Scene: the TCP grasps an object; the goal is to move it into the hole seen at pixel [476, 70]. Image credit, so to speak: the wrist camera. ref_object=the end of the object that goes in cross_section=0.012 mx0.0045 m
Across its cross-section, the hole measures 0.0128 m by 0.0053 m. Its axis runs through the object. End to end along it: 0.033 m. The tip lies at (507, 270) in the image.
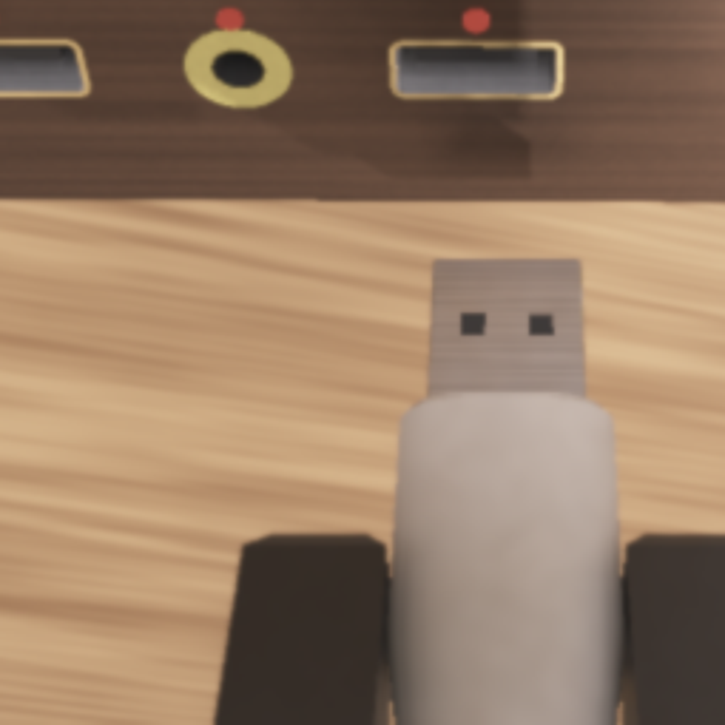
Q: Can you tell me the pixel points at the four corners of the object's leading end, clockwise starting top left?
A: (432, 256), (582, 257), (579, 283), (435, 283)
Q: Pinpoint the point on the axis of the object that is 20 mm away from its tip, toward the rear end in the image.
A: (506, 530)
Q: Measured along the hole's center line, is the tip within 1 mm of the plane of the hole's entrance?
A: No
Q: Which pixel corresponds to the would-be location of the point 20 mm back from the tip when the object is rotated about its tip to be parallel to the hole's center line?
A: (507, 508)
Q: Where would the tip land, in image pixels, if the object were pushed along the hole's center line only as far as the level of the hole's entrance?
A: (507, 199)
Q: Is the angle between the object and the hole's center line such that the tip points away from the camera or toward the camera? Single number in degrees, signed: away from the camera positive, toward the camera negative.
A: -10
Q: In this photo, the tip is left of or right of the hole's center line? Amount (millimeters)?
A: 2.7 mm right
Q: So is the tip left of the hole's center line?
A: No
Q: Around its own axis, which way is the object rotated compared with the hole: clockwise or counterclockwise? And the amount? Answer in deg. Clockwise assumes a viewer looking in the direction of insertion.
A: 0°
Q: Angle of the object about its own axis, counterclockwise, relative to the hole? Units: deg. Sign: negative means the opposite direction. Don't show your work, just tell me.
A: 0
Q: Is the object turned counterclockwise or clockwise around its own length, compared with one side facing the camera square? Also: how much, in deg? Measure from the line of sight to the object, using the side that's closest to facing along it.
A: 0°
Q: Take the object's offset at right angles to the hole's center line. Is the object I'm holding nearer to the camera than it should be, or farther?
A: It's farther than it should be.
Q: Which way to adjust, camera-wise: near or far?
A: Near.
